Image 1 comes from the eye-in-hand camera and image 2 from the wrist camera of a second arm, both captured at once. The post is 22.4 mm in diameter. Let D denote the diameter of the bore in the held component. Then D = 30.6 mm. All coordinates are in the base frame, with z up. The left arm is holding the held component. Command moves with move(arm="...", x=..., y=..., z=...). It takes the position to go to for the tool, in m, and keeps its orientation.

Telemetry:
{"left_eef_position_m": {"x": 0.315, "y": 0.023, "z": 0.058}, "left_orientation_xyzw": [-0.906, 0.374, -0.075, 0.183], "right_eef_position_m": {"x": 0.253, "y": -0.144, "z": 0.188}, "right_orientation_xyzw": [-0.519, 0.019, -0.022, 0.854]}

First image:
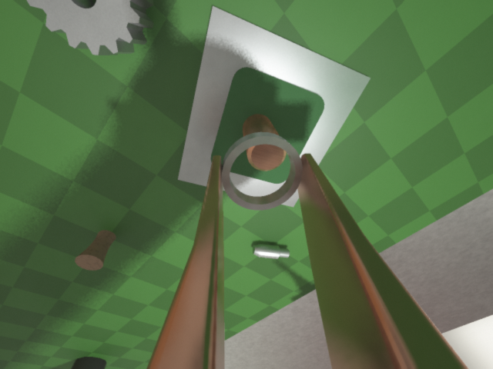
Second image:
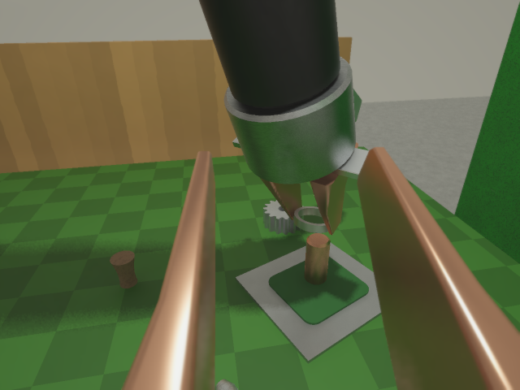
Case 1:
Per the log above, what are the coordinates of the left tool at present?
{"x": 0.315, "y": 0.023, "z": 0.058}
